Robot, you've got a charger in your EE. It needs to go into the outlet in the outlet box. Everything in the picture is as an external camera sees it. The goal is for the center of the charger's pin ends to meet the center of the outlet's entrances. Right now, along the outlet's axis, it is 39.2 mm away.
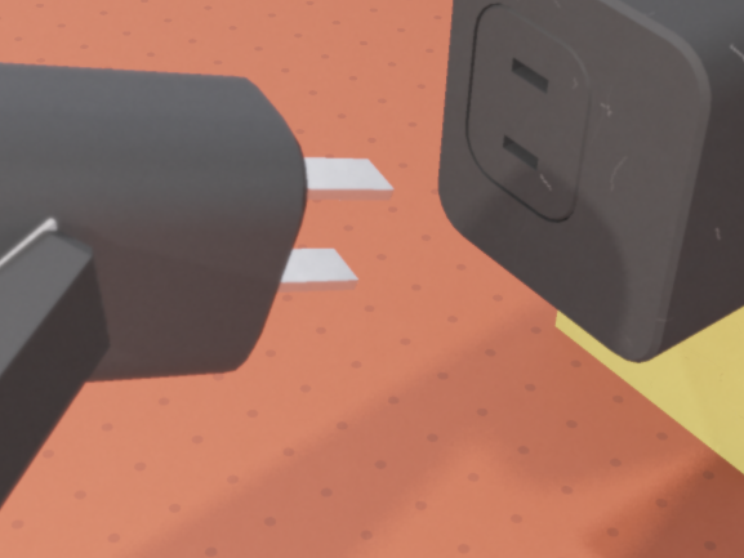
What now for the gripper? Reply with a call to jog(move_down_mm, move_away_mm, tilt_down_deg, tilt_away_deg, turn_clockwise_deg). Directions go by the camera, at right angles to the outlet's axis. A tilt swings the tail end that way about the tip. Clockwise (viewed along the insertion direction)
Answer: jog(-4.5, 14.7, 19, 7, -3)
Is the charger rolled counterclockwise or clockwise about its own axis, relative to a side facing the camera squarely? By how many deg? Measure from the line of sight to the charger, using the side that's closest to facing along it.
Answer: clockwise, 35 degrees
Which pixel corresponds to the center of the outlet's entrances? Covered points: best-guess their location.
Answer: (524, 115)
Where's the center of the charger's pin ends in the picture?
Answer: (363, 225)
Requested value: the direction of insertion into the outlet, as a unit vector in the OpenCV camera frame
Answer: [0.78, -0.37, 0.51]
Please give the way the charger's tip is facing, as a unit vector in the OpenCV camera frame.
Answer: [0.81, -0.02, 0.58]
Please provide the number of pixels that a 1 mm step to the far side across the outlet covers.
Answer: 4.4
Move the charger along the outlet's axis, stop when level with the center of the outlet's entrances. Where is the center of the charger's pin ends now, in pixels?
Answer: (601, 118)
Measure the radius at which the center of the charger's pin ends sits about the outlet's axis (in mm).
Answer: 15 mm
